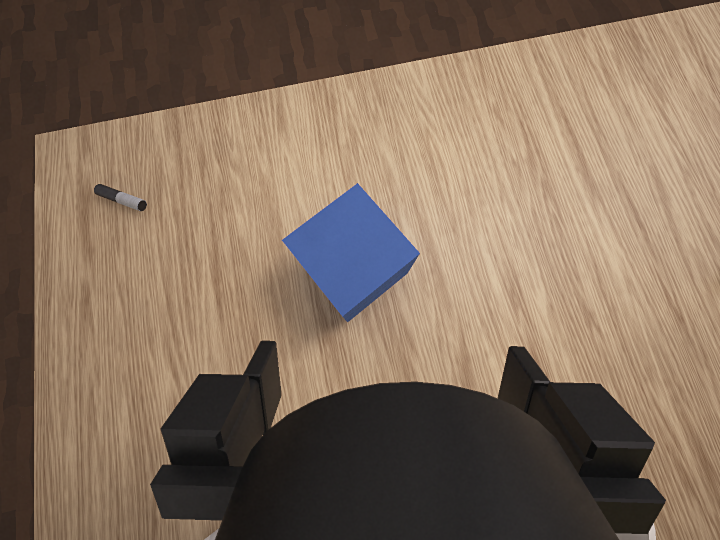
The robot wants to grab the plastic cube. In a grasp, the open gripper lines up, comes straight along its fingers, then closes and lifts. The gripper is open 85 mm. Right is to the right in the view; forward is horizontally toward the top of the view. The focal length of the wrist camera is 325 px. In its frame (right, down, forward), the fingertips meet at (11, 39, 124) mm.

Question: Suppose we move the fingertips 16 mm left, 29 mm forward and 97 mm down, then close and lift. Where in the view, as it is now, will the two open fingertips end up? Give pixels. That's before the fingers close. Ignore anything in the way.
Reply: (294, 314) and (417, 317)

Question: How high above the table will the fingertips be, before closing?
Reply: 41 mm

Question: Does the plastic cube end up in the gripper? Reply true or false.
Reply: false

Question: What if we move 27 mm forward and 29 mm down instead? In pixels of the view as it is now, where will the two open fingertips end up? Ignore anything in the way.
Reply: (297, 306) and (472, 309)

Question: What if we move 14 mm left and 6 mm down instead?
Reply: (249, 367) and (460, 372)

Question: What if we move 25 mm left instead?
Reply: (214, 369) and (436, 374)

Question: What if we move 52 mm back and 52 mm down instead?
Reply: (300, 467) and (469, 472)

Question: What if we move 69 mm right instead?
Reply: (460, 369) and (686, 374)

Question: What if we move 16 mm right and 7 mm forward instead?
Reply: (320, 351) and (541, 356)

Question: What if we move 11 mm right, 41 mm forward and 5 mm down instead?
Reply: (313, 267) and (514, 271)

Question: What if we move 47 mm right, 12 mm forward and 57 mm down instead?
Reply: (390, 338) and (543, 342)
